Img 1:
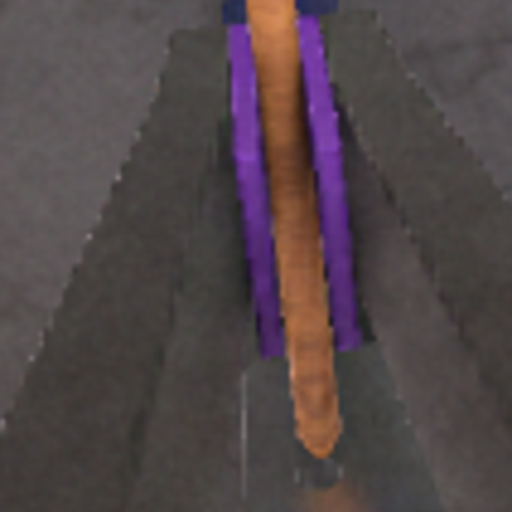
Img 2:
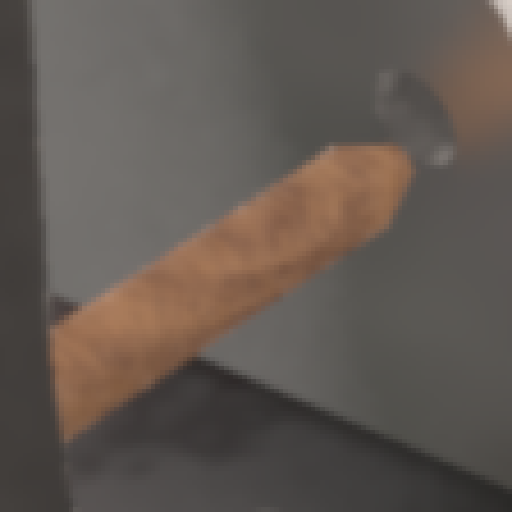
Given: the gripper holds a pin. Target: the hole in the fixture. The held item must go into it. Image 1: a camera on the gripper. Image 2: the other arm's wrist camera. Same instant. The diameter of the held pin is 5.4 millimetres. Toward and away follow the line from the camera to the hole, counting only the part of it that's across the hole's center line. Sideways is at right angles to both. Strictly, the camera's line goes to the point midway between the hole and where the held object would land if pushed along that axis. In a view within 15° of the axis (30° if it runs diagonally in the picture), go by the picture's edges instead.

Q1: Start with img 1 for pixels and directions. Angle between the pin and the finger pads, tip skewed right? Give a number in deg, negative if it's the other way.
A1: 0
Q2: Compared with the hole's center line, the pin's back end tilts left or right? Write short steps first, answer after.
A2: Tip at [321, 452]
50 mm back along its center line: [280, 91]
If it were straight, that would be at [253, 95]
The difference has a component of 27.5 px right
At about 8.75 px/mm, that's 27.5 / 8.75 = 3.1 mm
Its back end leans asin(3.1 / 50) = 4° that way, so its tip points left
Answer: right
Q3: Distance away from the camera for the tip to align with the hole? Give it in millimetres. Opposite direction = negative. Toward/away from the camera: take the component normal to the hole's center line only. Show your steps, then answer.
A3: Img 1: tip at [321, 452], hole at [318, 474]
Img 2: tip at [398, 162], hole at [414, 117]
Let g be the gap along the axis, d the offset away from img 1's camera, and s the offset to the right in img 1
s ≈ 0.9 mm
In img 1 it looks 2.5 mm out along the axis: 0.78 g + 0.63 d = 2.5
In img 2 it looks 1.5 mm across the axis (down is positive): 0.78 d - 0.62 s = 1.5
Solving: g = 1.1 mm, d = 2.6 mm
Answer: -2.6
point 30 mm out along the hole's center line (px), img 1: [278, 267]
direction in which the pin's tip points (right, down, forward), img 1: [0.13, 0.93, 0.35]
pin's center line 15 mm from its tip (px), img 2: [199, 292]
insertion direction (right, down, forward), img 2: [0.55, -0.47, 0.69]
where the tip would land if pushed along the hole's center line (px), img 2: [411, 152]
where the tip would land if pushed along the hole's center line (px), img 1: [322, 459]
